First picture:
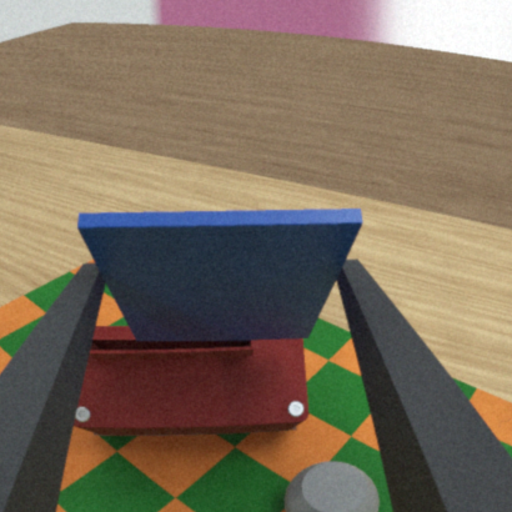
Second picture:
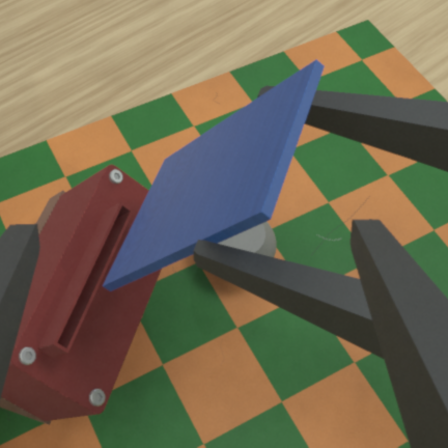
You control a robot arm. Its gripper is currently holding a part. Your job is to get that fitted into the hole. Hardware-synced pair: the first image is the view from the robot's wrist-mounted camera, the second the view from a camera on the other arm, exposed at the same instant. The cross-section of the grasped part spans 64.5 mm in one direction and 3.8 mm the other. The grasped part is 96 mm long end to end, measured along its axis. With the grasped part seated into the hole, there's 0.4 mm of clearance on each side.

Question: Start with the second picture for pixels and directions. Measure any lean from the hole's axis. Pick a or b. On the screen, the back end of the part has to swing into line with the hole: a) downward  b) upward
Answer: a
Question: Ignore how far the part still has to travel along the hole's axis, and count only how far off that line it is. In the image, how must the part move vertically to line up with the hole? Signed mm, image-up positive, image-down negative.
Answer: -11.6 mm
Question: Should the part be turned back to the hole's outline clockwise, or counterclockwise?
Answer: counterclockwise
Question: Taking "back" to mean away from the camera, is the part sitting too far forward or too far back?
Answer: too far back
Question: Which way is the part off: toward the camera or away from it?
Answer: Away from the camera, 17.7 mm.
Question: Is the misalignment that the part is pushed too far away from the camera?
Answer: Yes
